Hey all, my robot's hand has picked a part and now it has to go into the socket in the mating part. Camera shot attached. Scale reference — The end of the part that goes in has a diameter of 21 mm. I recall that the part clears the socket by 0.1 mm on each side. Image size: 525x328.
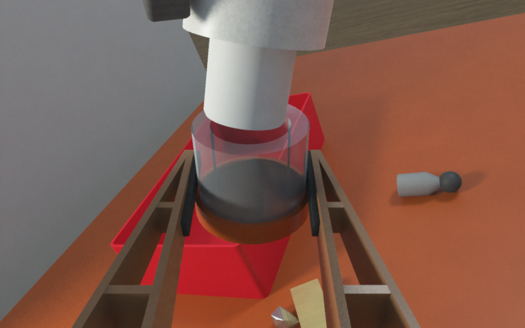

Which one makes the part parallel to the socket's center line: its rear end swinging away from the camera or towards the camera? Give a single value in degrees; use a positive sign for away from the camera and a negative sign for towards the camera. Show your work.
If it were straight, the part would be seen about 62° from end-on
It's seen about 73° from end-on
Its rear end leans 73 - 62 = 11° away from the camera, so its tip points towards the camera
Answer: -11
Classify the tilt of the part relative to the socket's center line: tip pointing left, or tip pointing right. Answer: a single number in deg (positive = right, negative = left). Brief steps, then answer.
Tip at (244,116)
20 mm back along its center line: (254,36)
If it were straight, that would be at (241,39)
The difference has a component of 13.5 px right
At about 4.28 px/mm, that's 13.5 / 4.28 = 3.2 mm
Its rear end leans asin(3.2 / 20) = 9° that way, so its tip points left
Answer: -9
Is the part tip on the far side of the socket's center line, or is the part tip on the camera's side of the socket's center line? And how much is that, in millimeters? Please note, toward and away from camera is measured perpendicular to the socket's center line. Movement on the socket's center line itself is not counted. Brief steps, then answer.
Tip at (244,116), socket at (250,123)
Gap along the axis ≈ 2.5 mm
Pushed straight in, it lands at (244,125)
Its miss has a component of 1.8 px towards the camera
Scale that way ≈ 1.84 px/mm
Offset = 1.8 / 1.84 = 1.0 mm
Answer: camera's side, 1.0 mm
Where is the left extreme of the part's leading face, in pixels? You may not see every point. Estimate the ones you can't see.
(205,112)
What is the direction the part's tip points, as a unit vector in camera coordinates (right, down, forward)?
[-0.14, 0.91, 0.40]
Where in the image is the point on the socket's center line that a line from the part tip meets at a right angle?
(250,114)
